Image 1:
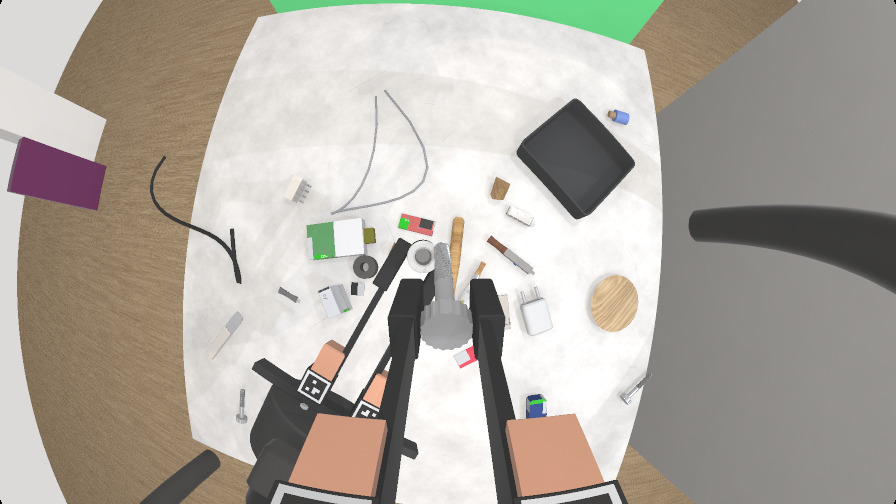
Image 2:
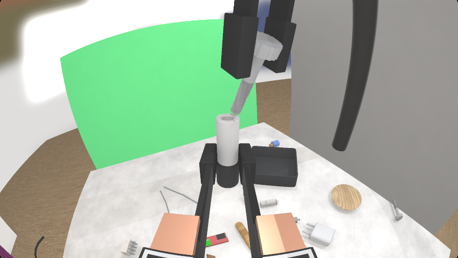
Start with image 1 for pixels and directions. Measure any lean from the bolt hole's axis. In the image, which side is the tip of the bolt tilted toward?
Right
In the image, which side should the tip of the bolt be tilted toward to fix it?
Left
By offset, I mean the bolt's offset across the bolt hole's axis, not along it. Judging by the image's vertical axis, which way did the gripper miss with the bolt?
Up
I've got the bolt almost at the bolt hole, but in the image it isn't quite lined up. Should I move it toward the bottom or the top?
bottom
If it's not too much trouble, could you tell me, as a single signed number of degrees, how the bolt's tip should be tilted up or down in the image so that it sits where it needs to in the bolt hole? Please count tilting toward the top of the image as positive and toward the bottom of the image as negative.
-31°
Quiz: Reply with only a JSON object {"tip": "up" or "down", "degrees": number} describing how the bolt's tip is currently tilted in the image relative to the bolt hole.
{"tip": "up", "degrees": 31}
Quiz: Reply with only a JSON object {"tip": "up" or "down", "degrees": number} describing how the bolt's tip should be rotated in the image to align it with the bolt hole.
{"tip": "down", "degrees": 31}
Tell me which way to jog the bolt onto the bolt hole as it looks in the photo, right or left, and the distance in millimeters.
Left, 9.2 millimeters
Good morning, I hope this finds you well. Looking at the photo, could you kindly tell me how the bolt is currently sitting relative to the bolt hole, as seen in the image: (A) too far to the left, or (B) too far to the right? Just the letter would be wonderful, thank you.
B
